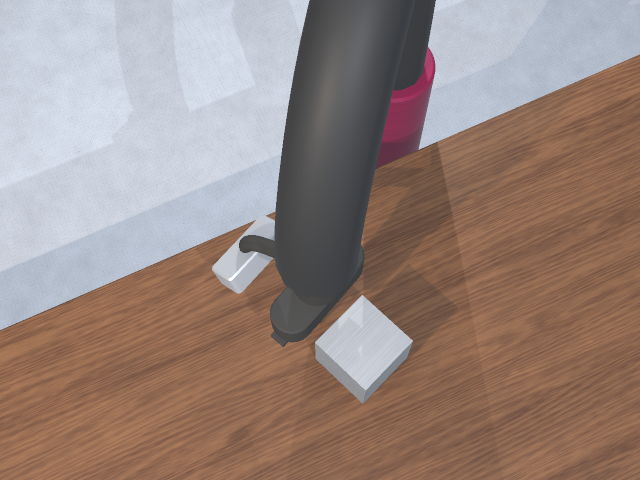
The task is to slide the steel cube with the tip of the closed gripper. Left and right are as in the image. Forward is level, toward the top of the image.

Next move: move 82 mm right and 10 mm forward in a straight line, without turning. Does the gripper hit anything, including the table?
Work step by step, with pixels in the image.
Path of the gripper's tip: [318, 320] to [403, 310]
Height above the table: 9 mm to 9 mm
After 30 mm, a finger hits the steel cube at [336, 321].
Answer: Yes
